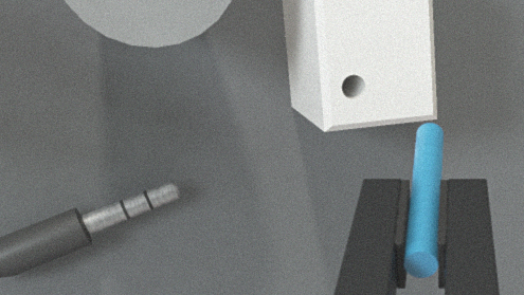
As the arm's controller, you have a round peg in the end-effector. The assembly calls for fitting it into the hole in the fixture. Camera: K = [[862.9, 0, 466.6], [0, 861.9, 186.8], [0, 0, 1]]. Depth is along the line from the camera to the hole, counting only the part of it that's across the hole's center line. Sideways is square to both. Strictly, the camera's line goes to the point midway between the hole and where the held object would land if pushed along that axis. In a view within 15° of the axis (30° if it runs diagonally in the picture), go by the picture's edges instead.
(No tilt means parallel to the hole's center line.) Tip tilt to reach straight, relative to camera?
10° toward the camera.
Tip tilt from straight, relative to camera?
10° away from the camera.
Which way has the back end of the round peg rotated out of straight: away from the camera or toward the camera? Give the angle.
Toward the camera, 10°
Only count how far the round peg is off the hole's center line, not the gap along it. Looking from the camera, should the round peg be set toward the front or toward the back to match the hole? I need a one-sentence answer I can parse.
It should be set toward the front.
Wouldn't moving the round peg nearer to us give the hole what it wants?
Yes
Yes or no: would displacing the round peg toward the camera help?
Yes
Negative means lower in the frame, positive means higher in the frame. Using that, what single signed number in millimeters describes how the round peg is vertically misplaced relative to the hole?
-1.8 mm
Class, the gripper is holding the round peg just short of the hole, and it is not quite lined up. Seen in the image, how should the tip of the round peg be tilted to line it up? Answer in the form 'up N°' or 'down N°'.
down 27°
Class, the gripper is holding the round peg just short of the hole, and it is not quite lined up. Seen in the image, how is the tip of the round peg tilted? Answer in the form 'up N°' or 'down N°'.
up 27°
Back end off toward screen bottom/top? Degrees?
Toward screen bottom, 27°
